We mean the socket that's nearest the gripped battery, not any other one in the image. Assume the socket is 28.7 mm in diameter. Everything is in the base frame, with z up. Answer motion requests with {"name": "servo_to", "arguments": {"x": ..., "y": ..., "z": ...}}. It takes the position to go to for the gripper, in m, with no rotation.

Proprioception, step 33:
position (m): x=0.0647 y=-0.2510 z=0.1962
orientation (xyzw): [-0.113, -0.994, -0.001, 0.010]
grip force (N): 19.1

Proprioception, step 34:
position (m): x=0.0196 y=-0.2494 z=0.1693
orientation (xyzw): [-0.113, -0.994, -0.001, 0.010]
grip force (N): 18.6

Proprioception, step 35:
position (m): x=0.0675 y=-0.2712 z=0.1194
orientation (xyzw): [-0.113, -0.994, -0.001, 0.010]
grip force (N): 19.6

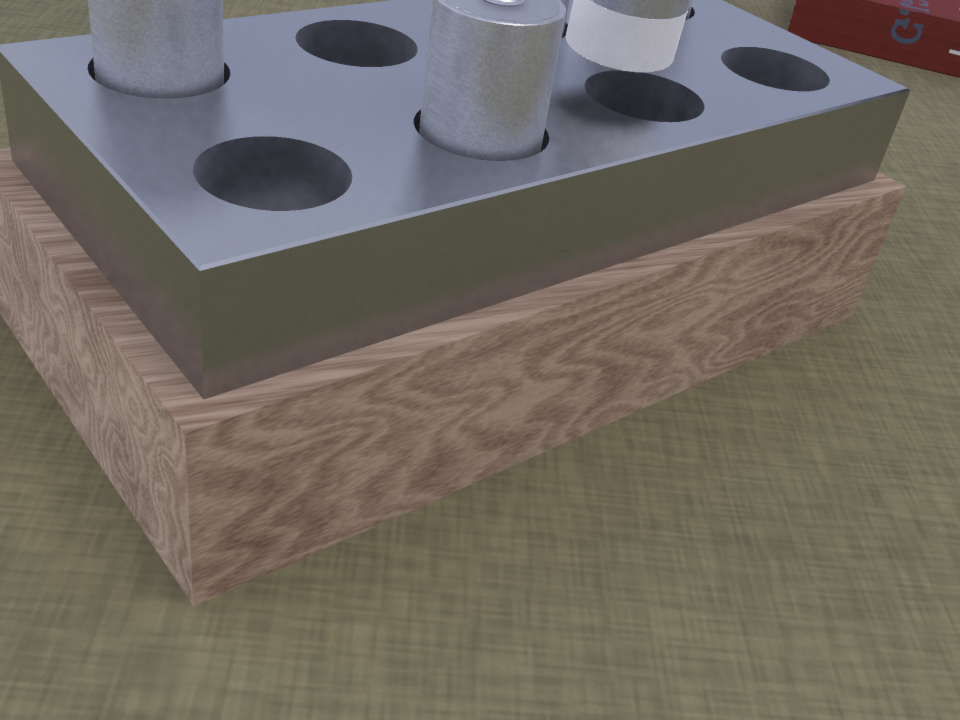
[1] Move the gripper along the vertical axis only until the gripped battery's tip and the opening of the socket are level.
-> {"name": "servo_to", "arguments": {"x": 0.0675, "y": -0.2712, "z": 0.1119}}
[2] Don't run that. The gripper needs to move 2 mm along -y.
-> {"name": "servo_to", "arguments": {"x": 0.0675, "y": -0.2732, "z": 0.1194}}
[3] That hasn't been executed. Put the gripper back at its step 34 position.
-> {"name": "servo_to", "arguments": {"x": 0.0196, "y": -0.2494, "z": 0.1693}}
